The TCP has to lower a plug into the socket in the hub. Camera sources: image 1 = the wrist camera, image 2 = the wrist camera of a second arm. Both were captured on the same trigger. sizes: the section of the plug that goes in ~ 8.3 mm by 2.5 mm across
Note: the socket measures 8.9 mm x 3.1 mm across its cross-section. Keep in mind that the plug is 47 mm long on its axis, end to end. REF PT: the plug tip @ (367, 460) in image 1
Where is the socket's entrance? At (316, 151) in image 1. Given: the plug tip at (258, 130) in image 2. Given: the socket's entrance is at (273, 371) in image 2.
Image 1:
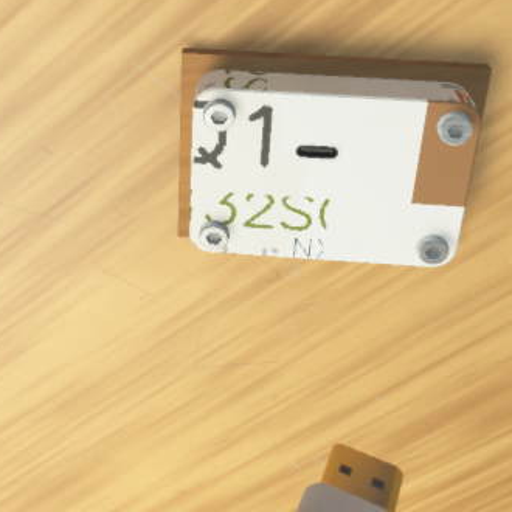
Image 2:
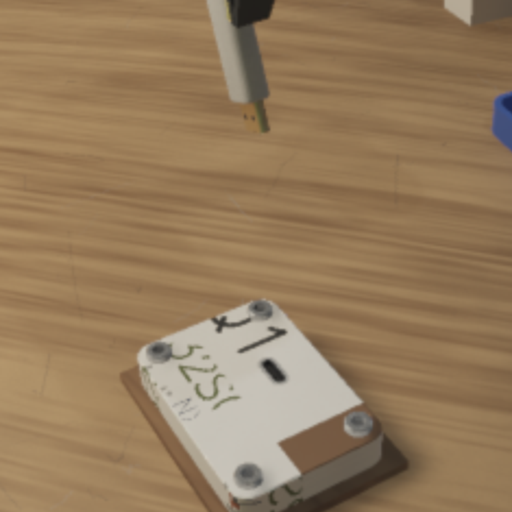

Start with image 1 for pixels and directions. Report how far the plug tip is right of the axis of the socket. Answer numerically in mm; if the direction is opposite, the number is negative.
0

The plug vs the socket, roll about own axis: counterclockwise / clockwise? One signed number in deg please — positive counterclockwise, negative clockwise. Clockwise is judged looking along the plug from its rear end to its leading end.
+0.8

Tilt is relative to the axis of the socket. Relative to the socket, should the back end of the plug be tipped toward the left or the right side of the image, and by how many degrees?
Toward the right side, 21.3 degrees

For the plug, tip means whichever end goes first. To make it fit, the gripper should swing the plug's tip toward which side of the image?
Left
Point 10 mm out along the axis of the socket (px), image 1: (321, 177)
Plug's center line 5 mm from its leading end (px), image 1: (356, 497)
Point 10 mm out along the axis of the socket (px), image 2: (271, 342)
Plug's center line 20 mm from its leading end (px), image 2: (236, 38)
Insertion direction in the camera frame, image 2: [0.02, 0.75, 0.66]
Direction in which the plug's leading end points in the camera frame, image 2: [0.21, 0.91, 0.37]
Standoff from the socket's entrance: 71 mm
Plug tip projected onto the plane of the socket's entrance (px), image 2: (273, 371)
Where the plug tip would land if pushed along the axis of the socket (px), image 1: (316, 151)
